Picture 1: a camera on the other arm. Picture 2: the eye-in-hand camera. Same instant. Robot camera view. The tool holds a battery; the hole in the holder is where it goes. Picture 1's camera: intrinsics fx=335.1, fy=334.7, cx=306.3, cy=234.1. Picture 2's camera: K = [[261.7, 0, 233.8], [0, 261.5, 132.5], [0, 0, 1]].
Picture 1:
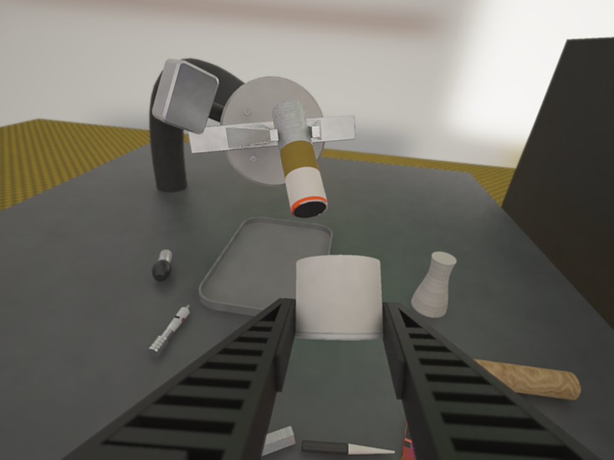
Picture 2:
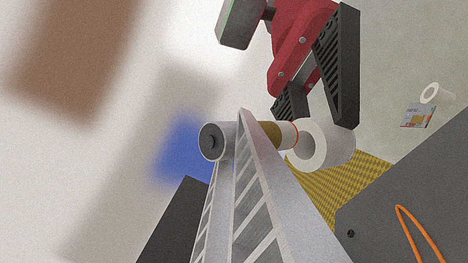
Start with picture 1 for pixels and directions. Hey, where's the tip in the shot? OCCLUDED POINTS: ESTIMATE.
(310, 210)
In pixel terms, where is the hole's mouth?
(337, 262)
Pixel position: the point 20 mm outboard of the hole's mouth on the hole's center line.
(337, 211)
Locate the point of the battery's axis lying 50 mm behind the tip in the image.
(287, 111)
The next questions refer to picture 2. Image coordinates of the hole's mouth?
(303, 145)
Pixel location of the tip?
(285, 135)
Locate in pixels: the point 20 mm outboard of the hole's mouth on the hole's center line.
(276, 149)
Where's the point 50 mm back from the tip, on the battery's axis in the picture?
(210, 141)
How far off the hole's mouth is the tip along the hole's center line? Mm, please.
20.4 mm
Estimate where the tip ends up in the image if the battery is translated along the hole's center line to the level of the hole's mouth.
(313, 132)
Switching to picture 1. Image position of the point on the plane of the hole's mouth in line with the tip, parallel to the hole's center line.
(309, 262)
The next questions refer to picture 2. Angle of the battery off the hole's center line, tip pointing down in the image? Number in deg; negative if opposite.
0
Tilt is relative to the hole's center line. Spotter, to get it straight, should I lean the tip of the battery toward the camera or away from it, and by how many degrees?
Toward the camera, 15°
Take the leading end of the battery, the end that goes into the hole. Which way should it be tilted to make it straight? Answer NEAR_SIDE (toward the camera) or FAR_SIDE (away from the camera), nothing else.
NEAR_SIDE
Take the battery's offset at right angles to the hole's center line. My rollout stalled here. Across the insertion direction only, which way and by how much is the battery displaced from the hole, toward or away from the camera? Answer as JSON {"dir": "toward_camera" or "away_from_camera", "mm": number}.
{"dir": "toward_camera", "mm": 8.2}
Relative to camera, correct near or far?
Far
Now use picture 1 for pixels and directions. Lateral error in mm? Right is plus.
-10.4 mm
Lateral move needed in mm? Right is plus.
10.4 mm
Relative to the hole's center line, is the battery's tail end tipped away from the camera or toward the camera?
Away
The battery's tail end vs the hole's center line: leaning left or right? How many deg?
Left, 12 degrees
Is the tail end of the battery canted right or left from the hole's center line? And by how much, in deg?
Left, 12 degrees
